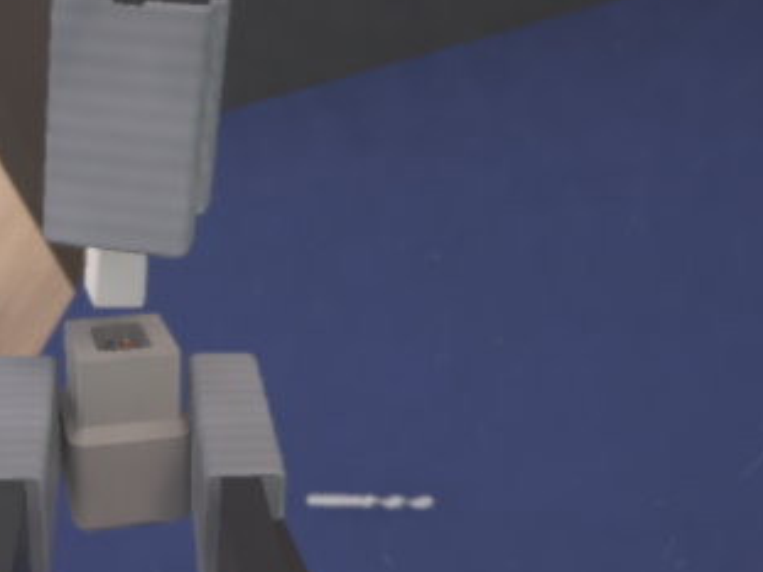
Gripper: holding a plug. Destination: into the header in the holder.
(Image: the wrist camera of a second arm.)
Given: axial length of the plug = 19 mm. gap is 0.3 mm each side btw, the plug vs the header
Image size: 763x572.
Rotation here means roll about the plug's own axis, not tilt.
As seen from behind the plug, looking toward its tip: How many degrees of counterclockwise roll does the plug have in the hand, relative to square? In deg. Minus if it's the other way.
21
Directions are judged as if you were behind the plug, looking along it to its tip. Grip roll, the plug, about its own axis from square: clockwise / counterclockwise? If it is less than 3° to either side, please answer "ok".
counterclockwise
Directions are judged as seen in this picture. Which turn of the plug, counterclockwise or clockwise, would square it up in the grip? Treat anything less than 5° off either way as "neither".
clockwise
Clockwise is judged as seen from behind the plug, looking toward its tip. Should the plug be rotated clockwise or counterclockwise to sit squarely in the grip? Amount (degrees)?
21° clockwise
